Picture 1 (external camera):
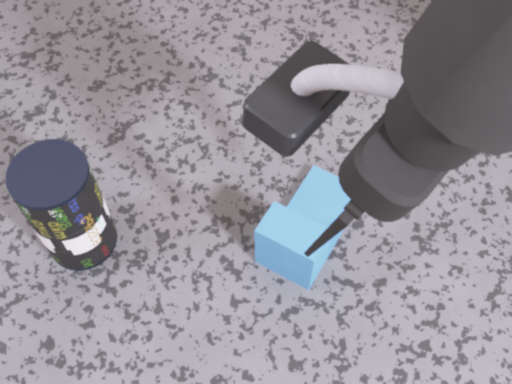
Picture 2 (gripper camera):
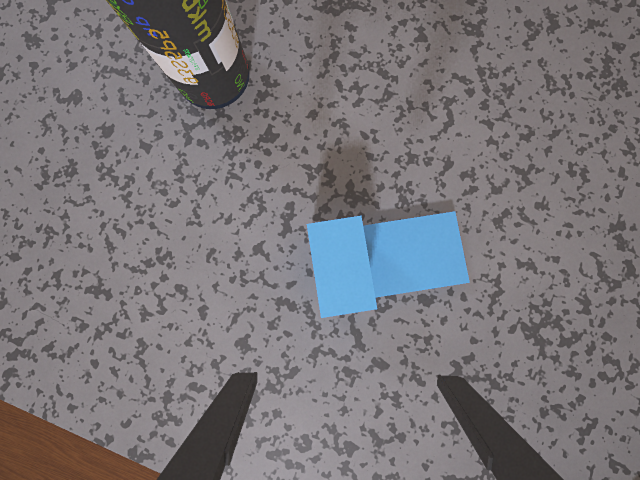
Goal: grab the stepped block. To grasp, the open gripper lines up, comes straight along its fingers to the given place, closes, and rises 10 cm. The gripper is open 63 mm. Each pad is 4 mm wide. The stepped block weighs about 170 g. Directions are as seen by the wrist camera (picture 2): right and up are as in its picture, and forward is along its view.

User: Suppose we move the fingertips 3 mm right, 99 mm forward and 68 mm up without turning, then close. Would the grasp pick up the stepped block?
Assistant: No.
